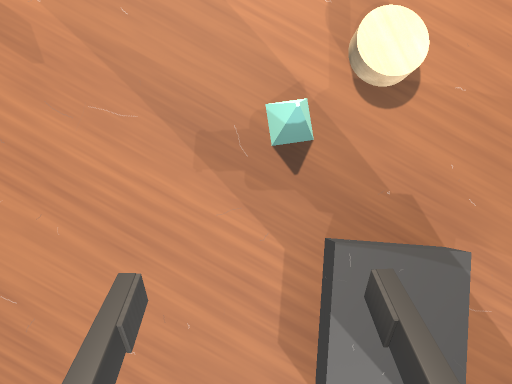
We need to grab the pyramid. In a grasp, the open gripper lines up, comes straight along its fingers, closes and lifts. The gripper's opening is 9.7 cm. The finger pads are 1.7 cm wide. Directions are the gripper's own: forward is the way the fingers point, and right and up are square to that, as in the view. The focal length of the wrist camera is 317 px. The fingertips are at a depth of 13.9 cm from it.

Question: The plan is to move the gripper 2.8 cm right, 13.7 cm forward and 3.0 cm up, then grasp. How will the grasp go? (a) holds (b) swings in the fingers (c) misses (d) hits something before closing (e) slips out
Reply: a
